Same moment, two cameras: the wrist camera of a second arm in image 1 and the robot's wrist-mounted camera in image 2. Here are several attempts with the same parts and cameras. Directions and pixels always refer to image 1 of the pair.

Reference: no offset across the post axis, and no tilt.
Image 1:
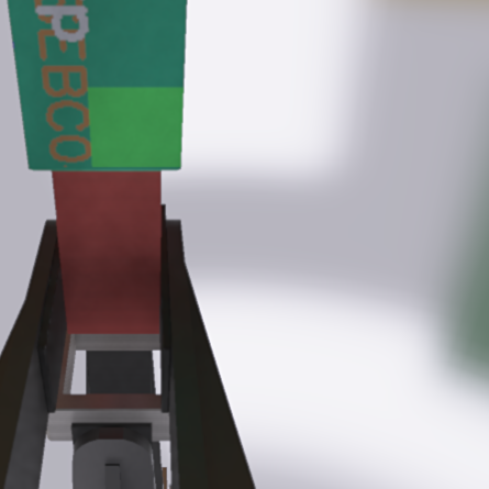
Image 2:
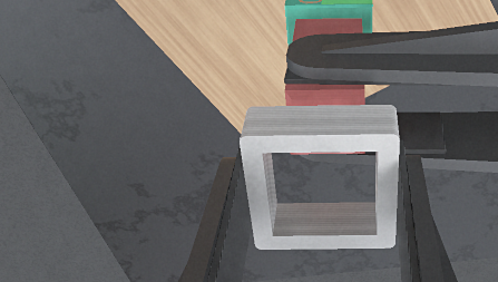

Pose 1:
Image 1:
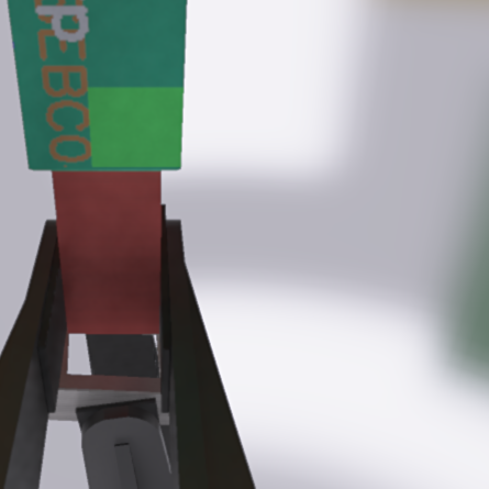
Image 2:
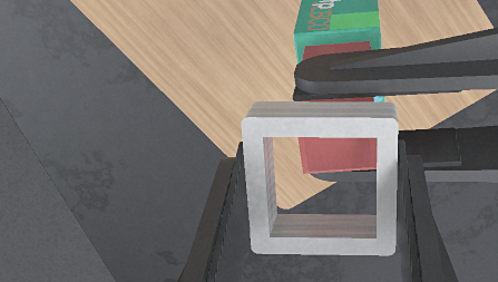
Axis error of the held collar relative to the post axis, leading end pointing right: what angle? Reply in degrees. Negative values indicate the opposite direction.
+8.8
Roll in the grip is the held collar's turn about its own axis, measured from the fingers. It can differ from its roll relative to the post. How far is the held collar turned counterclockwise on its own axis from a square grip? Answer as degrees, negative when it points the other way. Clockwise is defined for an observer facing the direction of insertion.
-0.2
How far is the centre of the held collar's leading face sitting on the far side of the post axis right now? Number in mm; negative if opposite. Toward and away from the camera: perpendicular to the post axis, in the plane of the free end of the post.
+2.1
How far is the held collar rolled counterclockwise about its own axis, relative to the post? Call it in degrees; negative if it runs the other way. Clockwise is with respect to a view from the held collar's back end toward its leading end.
-4.0
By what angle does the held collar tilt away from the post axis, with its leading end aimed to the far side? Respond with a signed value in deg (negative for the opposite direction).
-2.0

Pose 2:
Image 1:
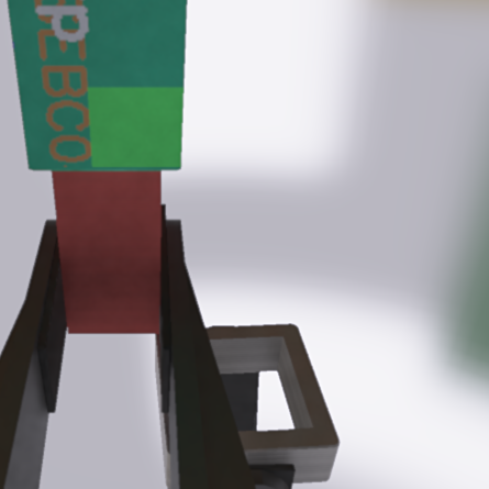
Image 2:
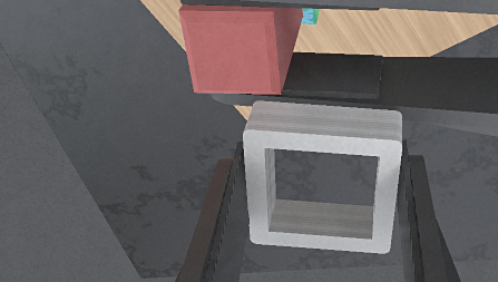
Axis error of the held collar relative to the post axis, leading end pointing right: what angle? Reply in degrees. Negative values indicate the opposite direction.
0.0
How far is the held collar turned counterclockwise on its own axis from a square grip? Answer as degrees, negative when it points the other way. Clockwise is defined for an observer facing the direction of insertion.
-3.5
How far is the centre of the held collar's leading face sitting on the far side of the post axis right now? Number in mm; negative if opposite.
-16.0
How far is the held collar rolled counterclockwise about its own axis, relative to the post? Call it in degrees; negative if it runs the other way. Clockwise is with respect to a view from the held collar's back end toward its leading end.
-3.5
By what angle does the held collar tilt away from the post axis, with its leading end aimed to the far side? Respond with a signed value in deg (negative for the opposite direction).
0.0

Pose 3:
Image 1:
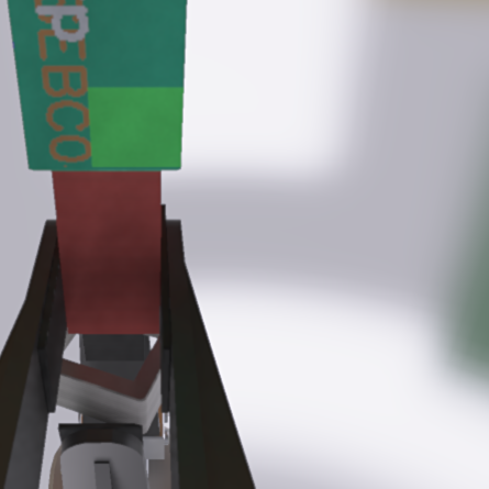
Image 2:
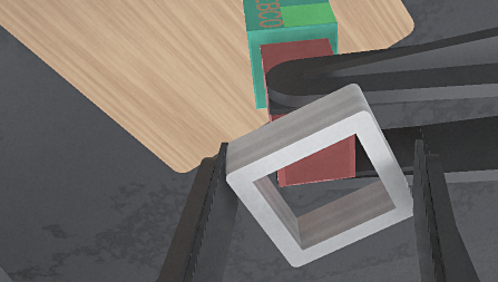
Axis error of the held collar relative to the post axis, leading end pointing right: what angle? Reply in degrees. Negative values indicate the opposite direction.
0.0
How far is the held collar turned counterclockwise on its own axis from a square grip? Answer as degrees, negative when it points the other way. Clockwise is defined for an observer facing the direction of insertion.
+22.6
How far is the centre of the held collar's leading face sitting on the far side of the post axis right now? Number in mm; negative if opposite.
+0.3
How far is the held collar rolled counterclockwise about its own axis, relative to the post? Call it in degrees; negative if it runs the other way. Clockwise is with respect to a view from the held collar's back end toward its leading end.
+22.6
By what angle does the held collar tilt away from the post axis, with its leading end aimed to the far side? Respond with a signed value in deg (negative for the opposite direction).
0.0

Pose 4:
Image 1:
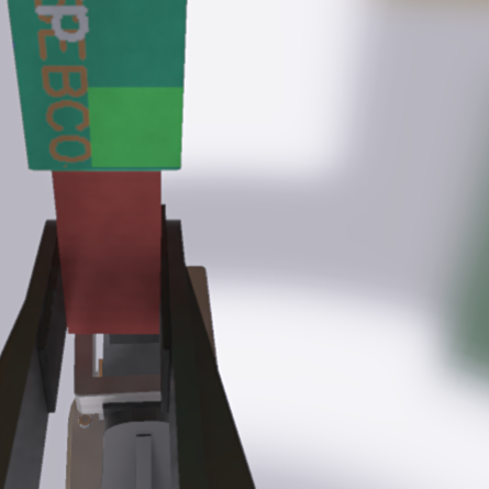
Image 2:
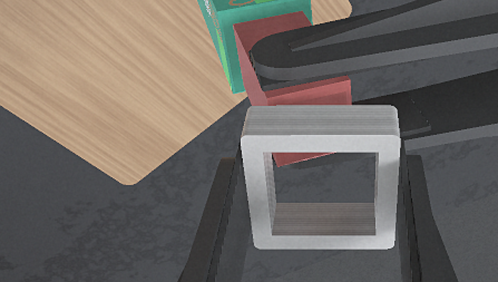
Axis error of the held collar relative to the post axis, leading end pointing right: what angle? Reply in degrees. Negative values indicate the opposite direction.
-0.2
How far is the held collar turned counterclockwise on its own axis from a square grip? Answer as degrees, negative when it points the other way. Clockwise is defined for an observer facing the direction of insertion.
-0.8
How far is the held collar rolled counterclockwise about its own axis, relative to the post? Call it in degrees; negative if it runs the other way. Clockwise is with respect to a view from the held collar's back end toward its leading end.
-2.9
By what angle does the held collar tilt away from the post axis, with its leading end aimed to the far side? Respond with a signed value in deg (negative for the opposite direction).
-19.2

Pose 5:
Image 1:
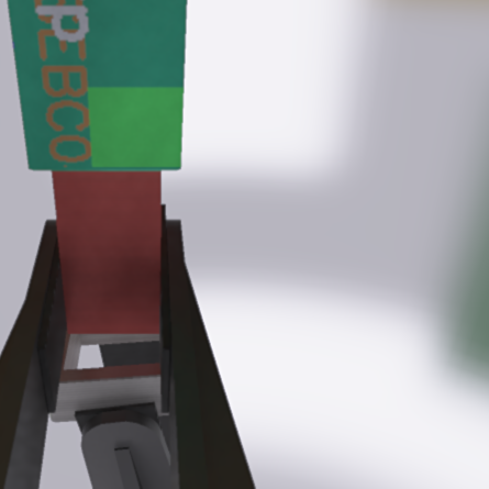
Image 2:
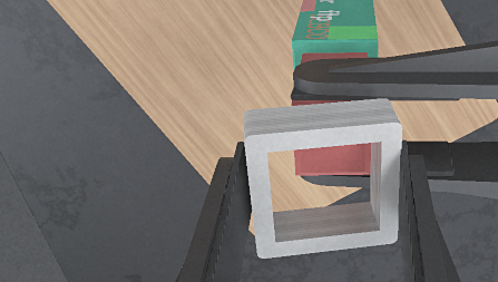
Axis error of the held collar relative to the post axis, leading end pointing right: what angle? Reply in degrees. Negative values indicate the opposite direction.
-4.6
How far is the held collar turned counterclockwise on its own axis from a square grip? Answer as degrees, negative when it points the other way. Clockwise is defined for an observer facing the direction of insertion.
-0.4
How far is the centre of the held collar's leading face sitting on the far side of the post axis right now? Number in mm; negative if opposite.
+2.3
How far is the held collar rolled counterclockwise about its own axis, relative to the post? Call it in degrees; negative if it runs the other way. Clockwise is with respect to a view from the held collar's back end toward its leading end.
0.0
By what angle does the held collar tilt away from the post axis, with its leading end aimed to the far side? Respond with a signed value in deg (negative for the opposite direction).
+9.9
